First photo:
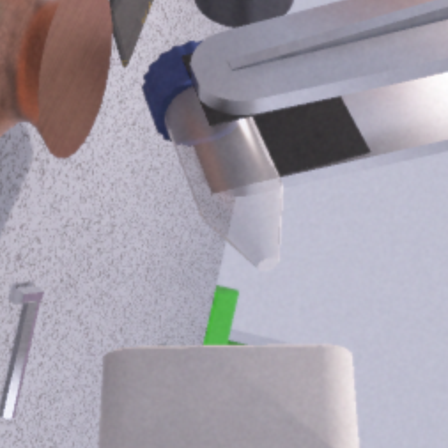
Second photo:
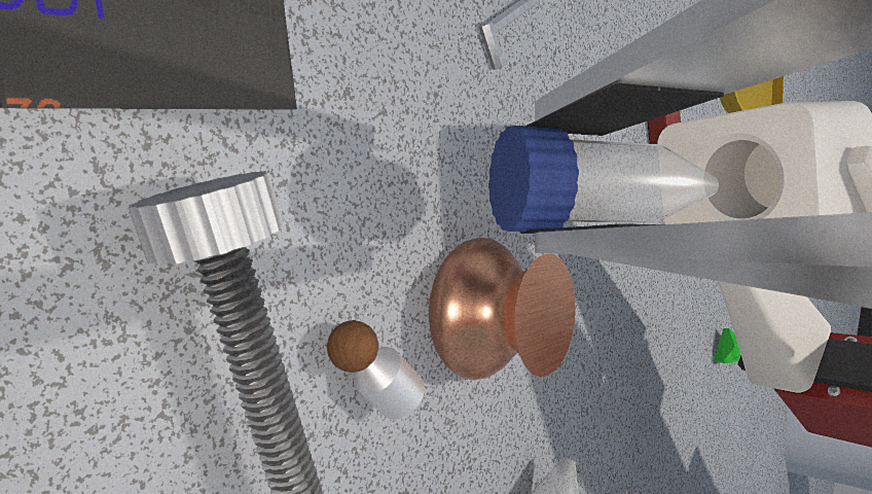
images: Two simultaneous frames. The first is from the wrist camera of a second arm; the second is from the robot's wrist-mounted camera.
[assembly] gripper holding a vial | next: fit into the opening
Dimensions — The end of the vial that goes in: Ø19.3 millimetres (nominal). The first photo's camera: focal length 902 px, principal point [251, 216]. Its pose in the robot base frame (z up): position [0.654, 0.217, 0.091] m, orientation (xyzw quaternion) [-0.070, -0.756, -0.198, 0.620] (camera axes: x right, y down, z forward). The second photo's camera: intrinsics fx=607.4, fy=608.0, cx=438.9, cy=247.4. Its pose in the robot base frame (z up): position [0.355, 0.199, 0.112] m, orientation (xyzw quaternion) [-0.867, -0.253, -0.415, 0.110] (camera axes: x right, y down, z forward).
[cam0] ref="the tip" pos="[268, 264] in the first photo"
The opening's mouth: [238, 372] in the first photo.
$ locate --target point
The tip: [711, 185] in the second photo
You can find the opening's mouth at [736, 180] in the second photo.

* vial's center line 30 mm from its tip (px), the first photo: [223, 157]
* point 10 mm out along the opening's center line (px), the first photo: [237, 324]
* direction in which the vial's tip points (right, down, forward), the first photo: [0.33, 0.77, -0.55]
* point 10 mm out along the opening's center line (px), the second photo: [716, 183]
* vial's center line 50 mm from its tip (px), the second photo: [532, 179]
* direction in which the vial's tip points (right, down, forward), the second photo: [0.96, 0.00, 0.29]
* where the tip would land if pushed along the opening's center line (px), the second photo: [759, 178]
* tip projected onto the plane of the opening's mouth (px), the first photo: [271, 371]
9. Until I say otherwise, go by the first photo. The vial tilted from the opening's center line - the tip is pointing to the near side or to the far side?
near side
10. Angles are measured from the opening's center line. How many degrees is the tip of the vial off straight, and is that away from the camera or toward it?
8°, toward the camera
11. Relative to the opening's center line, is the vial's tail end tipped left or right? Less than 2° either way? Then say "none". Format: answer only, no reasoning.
left
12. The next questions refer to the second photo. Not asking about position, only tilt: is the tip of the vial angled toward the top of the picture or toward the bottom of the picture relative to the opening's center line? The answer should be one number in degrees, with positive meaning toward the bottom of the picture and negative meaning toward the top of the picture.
+9
